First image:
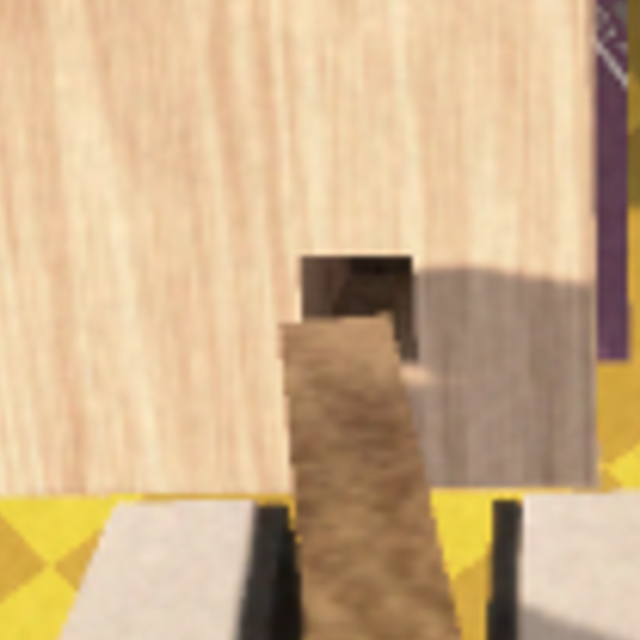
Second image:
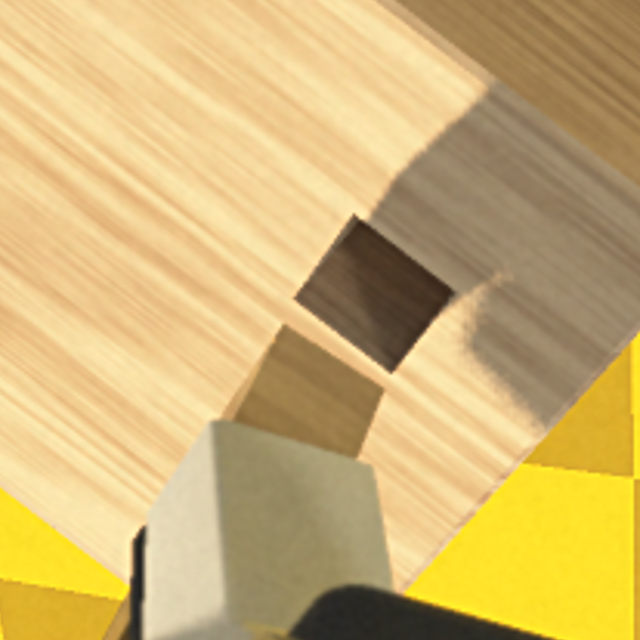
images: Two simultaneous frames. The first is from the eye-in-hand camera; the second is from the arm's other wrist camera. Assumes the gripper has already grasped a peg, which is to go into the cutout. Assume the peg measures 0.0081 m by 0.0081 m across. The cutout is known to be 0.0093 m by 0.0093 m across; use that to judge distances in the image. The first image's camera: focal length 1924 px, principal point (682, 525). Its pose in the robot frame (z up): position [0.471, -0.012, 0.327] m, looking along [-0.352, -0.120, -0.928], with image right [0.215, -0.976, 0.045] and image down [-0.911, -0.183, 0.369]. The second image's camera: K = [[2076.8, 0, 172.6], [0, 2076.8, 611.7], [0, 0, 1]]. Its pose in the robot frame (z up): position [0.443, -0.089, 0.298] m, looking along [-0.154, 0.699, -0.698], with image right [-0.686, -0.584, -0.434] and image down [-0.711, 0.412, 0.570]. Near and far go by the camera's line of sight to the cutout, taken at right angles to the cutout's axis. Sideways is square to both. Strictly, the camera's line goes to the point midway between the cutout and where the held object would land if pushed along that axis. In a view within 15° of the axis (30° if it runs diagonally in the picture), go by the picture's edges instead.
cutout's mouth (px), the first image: (358, 310)
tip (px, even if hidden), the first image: (338, 366)
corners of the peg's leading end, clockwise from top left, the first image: (285, 326), (382, 319), (389, 404), (295, 412)
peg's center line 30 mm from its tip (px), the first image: (367, 554)
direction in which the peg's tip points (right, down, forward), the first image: [-0.21, -0.46, 0.86]
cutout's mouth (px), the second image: (373, 295)
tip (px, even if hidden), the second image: (305, 396)
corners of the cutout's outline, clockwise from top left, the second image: (353, 213), (457, 292), (391, 375), (292, 299)
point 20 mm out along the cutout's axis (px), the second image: (262, 436)
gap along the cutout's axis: 13.9 mm
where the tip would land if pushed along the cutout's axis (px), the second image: (379, 301)
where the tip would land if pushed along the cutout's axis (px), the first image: (358, 317)
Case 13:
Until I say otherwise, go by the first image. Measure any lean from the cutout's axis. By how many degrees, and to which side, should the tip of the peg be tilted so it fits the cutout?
12° to the right
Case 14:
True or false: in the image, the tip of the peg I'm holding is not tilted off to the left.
False
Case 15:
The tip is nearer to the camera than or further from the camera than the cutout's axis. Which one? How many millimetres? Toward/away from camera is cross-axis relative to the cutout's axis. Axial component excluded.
further, 0.6 mm
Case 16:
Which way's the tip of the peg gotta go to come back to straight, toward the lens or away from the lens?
Away
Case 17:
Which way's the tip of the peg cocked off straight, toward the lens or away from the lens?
Toward
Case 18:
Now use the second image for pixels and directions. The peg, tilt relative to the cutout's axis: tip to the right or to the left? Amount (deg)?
left, 6°
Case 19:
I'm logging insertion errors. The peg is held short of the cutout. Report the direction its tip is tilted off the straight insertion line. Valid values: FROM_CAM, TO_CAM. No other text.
FROM_CAM
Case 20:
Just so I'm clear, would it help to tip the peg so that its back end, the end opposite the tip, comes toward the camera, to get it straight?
No
